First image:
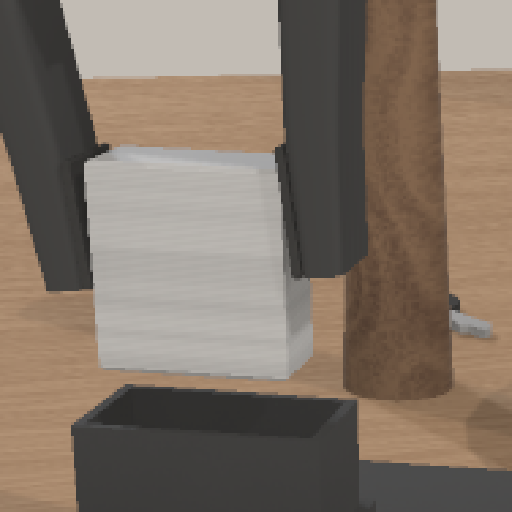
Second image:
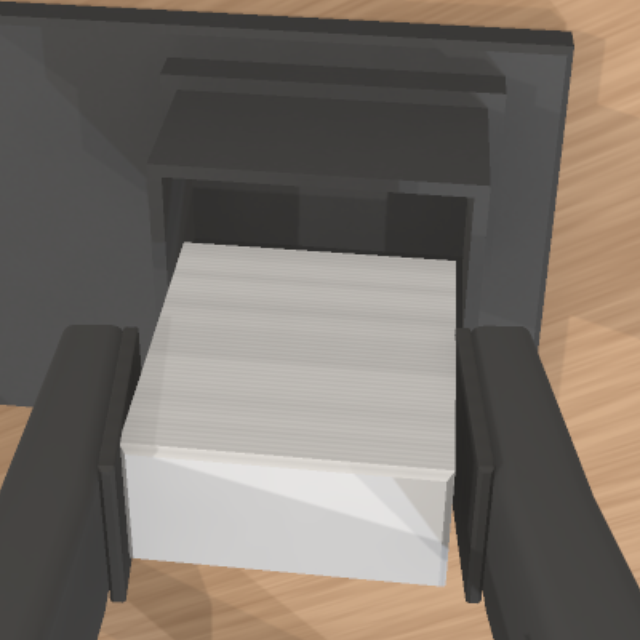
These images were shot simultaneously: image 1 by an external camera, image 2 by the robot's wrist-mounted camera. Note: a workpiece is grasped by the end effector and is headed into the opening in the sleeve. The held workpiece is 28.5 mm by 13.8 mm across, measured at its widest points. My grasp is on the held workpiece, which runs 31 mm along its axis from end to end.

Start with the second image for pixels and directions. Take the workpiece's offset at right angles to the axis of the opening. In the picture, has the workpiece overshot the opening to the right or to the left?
It has overshot to the right.
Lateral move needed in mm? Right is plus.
-1.1 mm
